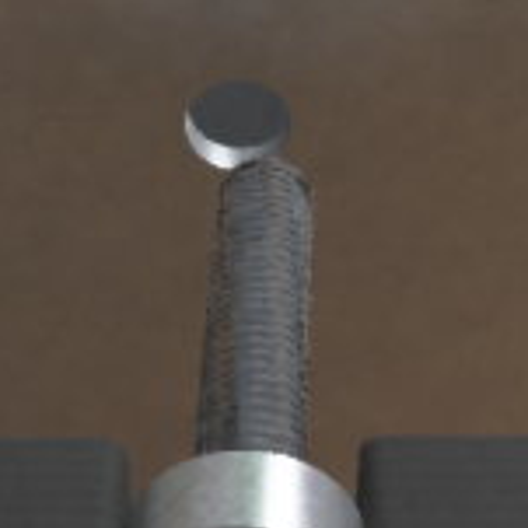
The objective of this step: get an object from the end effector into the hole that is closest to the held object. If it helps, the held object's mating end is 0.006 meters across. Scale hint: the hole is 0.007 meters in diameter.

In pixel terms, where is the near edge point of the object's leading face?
[266, 154]
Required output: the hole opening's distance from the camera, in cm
11.1 cm
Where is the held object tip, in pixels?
[265, 194]
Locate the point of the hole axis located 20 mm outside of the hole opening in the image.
[231, 320]
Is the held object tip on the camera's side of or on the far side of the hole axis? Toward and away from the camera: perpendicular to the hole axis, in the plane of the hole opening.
Camera's side
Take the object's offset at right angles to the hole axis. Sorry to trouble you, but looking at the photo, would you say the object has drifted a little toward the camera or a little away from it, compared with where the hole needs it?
toward
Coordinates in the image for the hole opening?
[238, 125]
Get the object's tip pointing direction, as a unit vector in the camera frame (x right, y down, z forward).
[0.06, -0.66, 0.75]
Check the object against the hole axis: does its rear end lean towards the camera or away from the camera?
Towards
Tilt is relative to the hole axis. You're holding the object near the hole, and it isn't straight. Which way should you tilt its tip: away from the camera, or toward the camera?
toward
